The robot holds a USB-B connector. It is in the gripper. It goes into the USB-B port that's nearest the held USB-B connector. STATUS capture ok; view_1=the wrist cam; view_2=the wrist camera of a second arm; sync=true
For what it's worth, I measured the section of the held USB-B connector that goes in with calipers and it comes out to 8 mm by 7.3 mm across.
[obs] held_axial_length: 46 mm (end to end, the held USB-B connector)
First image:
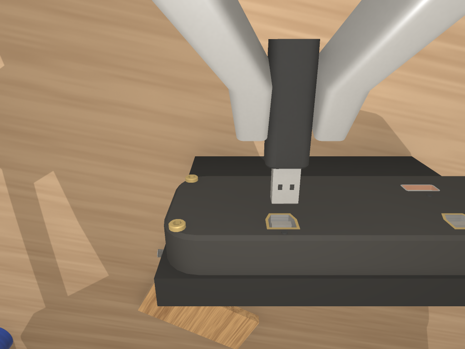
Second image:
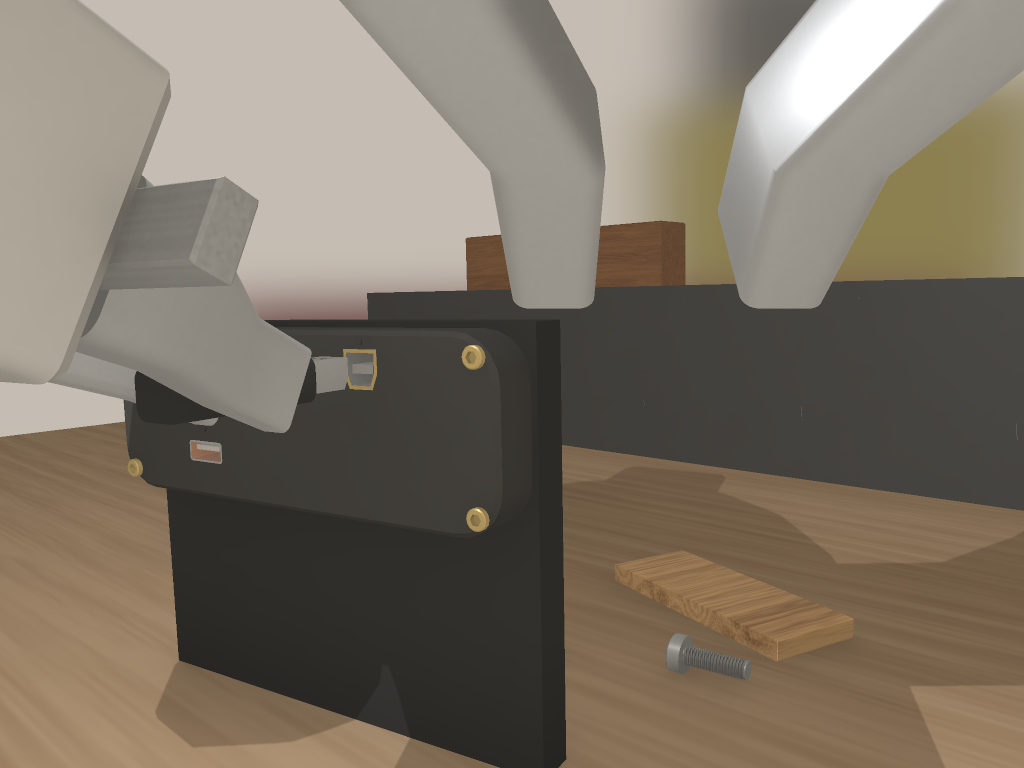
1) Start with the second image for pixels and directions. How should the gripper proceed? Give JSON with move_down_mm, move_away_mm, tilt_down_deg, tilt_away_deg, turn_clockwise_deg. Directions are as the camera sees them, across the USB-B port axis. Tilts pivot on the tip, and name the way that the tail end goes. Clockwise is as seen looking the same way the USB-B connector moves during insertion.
{"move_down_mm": 0.0, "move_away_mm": -0.1, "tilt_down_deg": 0, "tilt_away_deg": 0, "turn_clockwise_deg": 0}
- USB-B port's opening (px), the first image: (281, 220)
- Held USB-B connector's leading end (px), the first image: (283, 198)
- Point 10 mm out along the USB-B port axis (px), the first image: (283, 193)
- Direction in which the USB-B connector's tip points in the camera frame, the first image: [0.00, 0.92, 0.39]
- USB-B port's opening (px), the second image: (360, 369)
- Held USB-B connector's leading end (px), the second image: (335, 372)
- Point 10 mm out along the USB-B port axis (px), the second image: (330, 373)
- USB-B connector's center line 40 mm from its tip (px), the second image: (184, 392)
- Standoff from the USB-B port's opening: 8 mm
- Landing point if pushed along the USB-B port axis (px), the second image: (360, 369)
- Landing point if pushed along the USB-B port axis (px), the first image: (281, 220)
